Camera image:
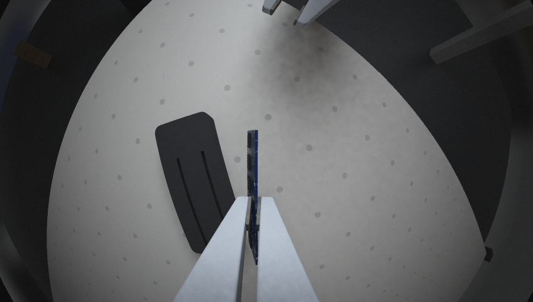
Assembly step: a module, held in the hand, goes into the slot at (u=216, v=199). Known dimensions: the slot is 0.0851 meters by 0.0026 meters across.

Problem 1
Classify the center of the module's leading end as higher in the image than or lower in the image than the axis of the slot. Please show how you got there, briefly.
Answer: Leading end at [248, 188], slot at [216, 199]
Gap along the axis ≈ 19.3 mm
Pushed straight in, it lands at [248, 184]
Its miss has a component of 15.8 px up in the image
Scale that way ≈ 1.15 px/mm
Offset = 15.8 / 1.15 = 13.7 mm
=> higher
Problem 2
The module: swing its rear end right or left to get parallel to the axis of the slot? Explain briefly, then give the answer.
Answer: Leading end at [248, 188]
30 mm back along its center line: [254, 203]
If it were straight, that would be at [247, 200]
The difference has a component of 7.3 px right
At about 1.74 px/mm, that's 7.3 / 1.74 = 4.2 mm
Its rear end leans asin(4.2 / 30) = 8° that way, so its leading end points left
=> left
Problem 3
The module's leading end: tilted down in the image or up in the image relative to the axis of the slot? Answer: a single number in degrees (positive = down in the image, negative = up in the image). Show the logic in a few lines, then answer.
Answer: Leading end at [248, 188]
30 mm back along its center line: [254, 203]
If it were straight, that would be at [247, 200]
The difference has a component of 3.9 px down in the image
At about 1.65 px/mm, that's 3.9 / 1.65 = 2.4 mm
Its rear end leans asin(2.4 / 30) = 5° that way, so its leading end points up in the image
=> -5
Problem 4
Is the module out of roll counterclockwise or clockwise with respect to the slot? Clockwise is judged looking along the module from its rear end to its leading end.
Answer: clockwise
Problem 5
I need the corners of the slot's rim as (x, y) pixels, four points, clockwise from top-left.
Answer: [200, 152], [203, 151], [232, 241], [229, 241]
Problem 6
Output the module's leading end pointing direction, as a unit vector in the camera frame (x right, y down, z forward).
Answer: [-0.24, -0.08, 0.97]
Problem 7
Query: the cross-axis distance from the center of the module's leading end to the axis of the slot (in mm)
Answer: 31.3 mm
